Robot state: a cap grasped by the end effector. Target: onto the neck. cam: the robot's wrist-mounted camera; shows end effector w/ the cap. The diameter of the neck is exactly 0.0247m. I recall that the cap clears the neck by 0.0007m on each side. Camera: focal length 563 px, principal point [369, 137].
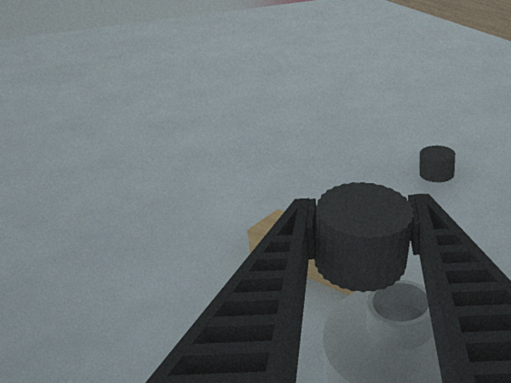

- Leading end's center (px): [360, 259]
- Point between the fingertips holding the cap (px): [362, 211]
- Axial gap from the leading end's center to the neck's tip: 22.0 mm
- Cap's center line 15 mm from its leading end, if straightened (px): [359, 222]
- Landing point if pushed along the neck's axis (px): [362, 310]
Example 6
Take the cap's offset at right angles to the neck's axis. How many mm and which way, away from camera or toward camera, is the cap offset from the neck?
4.5 mm toward the camera.
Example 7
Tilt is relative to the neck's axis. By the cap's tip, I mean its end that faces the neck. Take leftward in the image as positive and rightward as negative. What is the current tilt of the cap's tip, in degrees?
6°
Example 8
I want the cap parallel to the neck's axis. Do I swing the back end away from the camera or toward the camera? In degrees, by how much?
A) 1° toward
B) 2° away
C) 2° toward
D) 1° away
B
